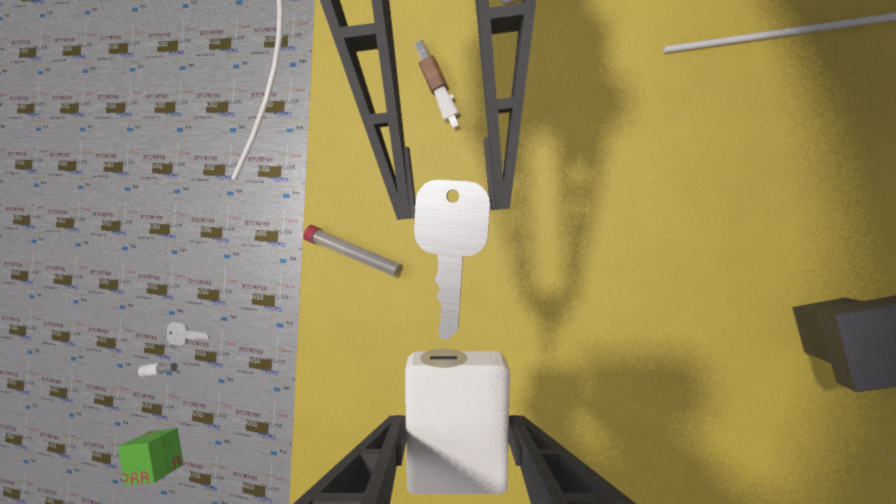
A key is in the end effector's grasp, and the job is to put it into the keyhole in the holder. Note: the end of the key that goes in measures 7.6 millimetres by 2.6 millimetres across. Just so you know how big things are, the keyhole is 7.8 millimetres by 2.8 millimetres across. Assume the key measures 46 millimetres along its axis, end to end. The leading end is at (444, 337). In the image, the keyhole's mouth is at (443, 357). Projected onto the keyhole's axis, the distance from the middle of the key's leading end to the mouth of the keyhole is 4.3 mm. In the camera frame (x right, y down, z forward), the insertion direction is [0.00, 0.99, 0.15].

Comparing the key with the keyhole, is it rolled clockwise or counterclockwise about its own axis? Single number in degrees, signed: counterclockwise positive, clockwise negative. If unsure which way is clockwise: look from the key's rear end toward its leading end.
-9
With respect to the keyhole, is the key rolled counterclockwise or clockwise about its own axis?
Clockwise
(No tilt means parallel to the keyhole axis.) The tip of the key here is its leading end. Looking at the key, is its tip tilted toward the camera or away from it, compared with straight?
toward
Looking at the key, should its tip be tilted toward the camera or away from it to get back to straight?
away
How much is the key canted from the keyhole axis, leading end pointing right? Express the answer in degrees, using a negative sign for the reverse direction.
-3
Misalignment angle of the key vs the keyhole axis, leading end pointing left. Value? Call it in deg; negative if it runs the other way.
3
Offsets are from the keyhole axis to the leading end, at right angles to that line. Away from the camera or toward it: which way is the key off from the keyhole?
away
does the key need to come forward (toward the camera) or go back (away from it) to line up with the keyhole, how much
forward, 4.6 mm
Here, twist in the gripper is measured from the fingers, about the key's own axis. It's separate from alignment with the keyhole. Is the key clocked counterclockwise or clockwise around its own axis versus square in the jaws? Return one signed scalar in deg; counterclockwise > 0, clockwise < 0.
-6
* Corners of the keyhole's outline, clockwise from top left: (430, 355), (457, 355), (457, 359), (430, 359)
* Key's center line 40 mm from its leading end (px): (453, 203)
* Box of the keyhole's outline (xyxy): [430, 355, 457, 359]
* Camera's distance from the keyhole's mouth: 13.3 cm
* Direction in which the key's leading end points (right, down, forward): [-0.06, 0.99, 0.10]
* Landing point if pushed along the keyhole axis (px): (444, 351)
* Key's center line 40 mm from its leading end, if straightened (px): (444, 203)
